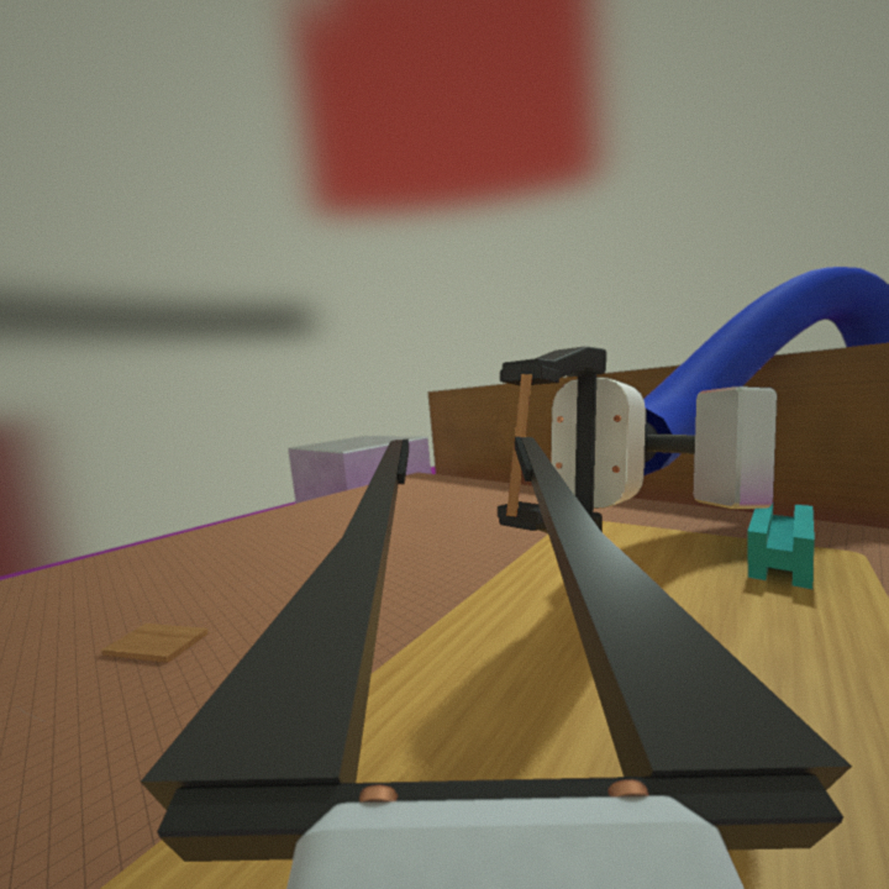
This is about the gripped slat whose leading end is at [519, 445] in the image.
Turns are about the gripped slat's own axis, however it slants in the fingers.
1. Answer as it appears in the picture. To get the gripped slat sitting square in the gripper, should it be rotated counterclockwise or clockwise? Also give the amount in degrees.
5.0 deg counterclockwise
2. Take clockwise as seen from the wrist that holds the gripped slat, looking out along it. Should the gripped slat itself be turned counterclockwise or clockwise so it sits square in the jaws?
clockwise
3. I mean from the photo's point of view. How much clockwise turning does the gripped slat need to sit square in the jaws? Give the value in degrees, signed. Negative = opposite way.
-5.0
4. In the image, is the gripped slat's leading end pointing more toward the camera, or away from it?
toward
